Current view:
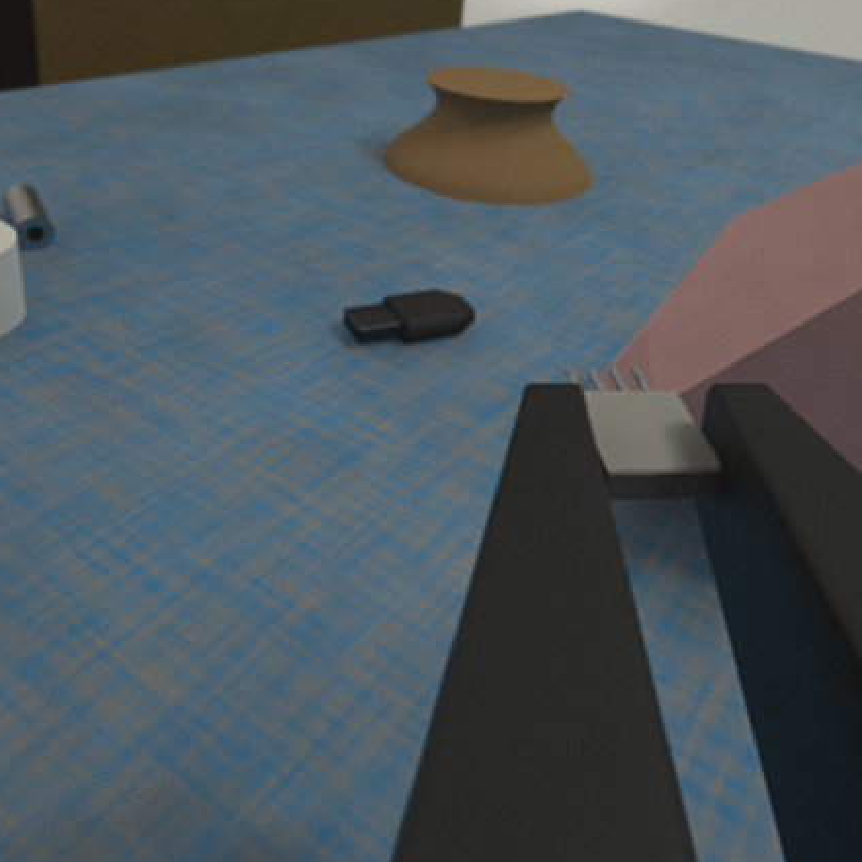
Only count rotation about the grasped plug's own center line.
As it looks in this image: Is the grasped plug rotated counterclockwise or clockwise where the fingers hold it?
Clockwise
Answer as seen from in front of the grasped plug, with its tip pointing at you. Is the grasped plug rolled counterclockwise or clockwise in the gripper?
Counterclockwise
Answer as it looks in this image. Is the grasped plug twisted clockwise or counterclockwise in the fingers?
Clockwise
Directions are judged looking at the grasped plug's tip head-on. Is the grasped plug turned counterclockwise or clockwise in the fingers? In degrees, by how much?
7° counterclockwise
